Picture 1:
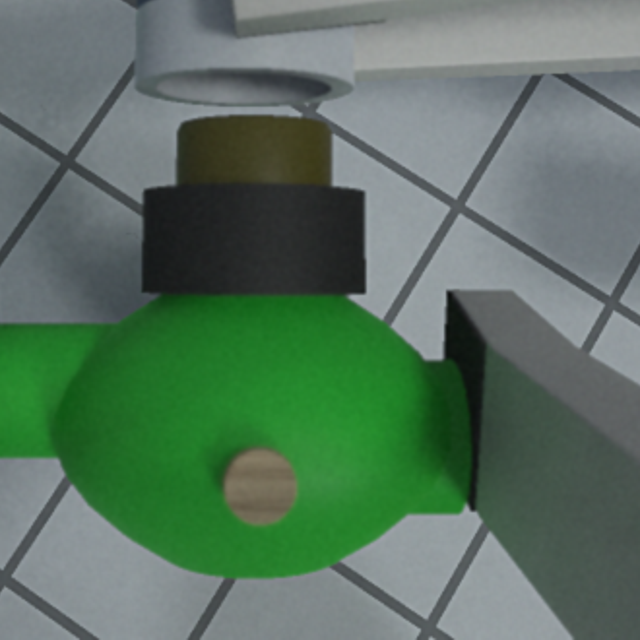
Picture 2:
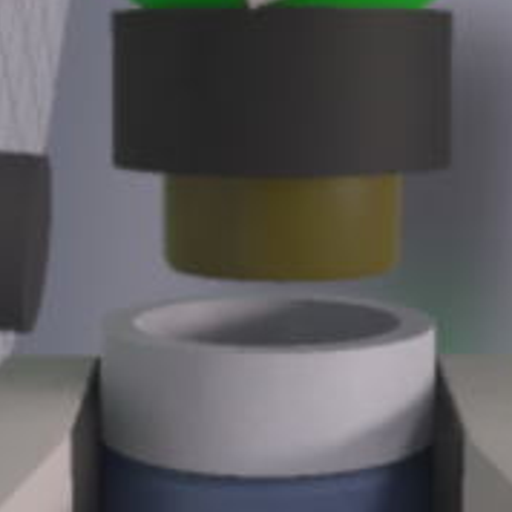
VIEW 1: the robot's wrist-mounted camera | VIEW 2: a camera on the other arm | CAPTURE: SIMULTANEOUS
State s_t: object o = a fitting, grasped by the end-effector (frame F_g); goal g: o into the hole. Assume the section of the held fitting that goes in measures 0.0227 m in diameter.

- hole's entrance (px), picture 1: (244, 89)
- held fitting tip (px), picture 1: (254, 125)
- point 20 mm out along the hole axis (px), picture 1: (243, 225)
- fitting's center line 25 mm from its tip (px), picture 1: (253, 299)
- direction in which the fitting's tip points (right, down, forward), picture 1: [0.01, -0.99, 0.12]
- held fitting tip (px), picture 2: (281, 265)
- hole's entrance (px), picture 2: (267, 320)
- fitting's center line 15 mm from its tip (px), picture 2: (281, 108)
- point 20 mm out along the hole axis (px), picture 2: (267, 114)
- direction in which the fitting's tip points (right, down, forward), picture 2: [0.00, 1.00, 0.08]
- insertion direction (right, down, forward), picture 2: [0.00, 1.00, 0.08]
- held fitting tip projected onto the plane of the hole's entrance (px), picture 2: (281, 323)
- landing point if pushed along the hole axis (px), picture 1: (254, 87)
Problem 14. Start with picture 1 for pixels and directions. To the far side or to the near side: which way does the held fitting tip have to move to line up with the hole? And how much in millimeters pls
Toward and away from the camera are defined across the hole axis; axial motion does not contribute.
1 mm to the far side
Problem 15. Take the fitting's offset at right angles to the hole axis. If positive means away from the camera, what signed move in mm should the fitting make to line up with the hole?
+1 mm
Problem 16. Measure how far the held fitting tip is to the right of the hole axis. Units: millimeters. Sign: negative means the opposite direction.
2
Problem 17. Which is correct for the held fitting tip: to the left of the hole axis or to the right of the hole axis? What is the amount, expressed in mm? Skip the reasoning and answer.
2 mm right
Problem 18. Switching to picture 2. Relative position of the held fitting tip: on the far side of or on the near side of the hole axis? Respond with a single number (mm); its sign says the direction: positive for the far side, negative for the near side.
-2
